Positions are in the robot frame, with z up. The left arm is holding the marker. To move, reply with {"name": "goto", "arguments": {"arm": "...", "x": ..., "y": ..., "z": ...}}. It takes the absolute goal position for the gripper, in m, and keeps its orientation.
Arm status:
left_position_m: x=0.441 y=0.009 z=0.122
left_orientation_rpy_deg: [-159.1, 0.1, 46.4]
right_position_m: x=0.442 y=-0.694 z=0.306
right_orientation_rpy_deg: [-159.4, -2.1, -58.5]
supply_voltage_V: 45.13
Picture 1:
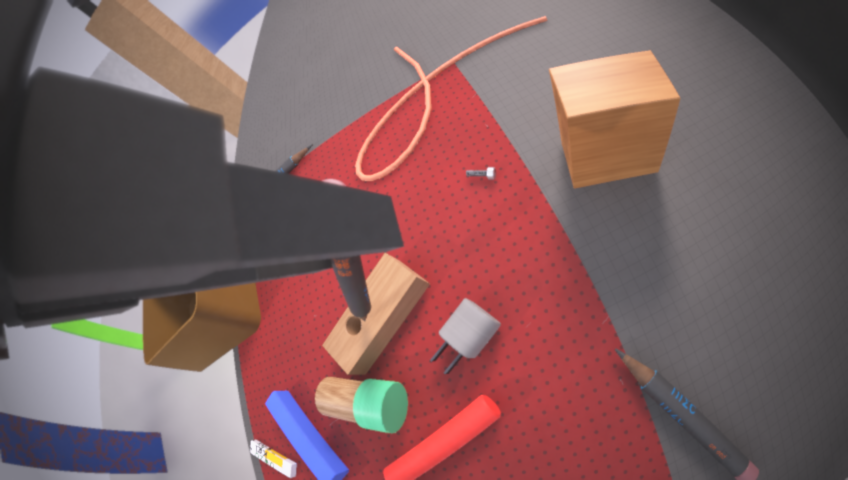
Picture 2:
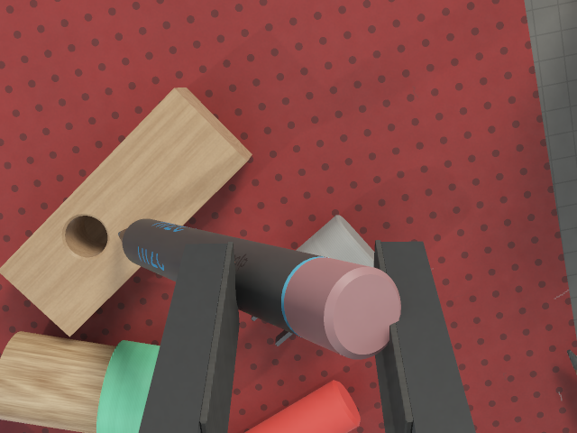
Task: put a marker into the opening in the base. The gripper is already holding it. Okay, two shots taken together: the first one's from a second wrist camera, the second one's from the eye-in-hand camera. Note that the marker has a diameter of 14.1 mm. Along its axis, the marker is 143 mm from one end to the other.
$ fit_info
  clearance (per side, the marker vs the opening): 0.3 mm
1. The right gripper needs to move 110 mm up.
{"name": "goto", "arguments": {"arm": "right", "x": 0.442, "y": -0.694, "z": 0.416}}

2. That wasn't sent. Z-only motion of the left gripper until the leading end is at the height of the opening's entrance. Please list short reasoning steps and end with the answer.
Now at x=0.441 y=0.009 z=0.122
Move by x=0.000 y=0.000 z=-0.003
x: 0.441 + 0.000 = 0.441
y: 0.009 + 0.000 = 0.009
z: 0.122 - 0.003 = 0.119
=> {"name": "goto", "arguments": {"arm": "left", "x": 0.441, "y": 0.009, "z": 0.119}}

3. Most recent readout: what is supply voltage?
45.13 V
